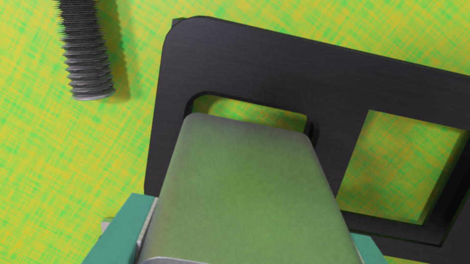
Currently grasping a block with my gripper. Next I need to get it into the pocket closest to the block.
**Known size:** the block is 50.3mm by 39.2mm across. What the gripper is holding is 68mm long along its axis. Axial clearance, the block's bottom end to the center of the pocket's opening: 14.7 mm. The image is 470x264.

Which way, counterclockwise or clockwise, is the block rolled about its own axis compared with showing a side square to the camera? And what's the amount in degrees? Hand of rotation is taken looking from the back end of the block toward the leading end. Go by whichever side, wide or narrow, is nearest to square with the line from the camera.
clockwise, 14°
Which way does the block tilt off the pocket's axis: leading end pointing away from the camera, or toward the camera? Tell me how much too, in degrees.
toward, 6°
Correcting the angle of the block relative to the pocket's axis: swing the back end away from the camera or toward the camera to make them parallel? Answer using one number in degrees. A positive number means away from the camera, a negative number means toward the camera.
-6
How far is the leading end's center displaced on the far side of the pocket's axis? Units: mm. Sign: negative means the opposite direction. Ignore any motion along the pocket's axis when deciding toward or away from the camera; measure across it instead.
-1
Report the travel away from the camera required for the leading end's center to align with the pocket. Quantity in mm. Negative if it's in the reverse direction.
1
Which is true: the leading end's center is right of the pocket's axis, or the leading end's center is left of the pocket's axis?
left
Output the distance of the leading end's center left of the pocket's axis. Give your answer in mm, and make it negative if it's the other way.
3
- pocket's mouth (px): (245, 152)
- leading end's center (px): (239, 165)
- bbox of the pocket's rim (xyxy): [176, 91, 320, 205]
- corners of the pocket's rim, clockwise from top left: (192, 91), (320, 118), (292, 205), (176, 183)
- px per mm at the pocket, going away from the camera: 2.0
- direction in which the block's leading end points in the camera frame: [0.00, -0.46, 0.89]
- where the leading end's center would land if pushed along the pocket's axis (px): (239, 150)
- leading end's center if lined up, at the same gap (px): (246, 167)
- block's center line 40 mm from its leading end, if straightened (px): (241, 226)
